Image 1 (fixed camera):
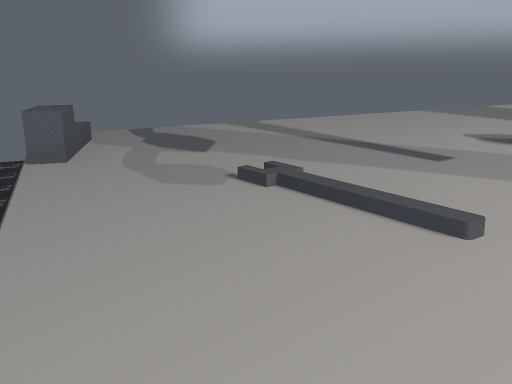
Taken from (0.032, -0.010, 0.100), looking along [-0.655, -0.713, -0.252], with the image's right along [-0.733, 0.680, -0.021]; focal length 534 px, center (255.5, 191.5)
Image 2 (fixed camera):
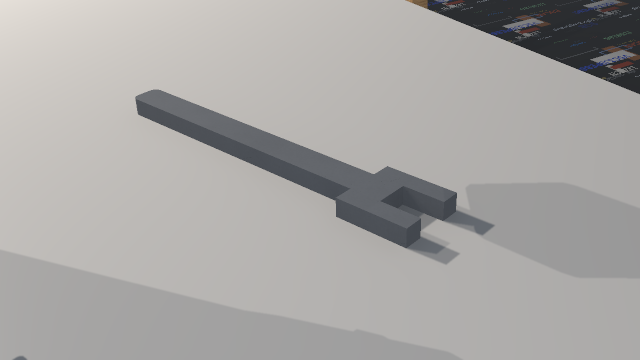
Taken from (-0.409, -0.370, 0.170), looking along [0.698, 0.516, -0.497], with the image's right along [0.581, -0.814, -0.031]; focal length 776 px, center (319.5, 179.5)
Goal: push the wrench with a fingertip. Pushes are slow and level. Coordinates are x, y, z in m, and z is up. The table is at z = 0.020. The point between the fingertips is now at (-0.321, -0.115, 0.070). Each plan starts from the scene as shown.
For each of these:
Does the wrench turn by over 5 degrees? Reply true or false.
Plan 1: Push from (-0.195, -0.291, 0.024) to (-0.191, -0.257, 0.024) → false
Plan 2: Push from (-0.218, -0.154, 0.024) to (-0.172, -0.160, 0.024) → true
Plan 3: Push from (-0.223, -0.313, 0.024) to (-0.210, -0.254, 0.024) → false
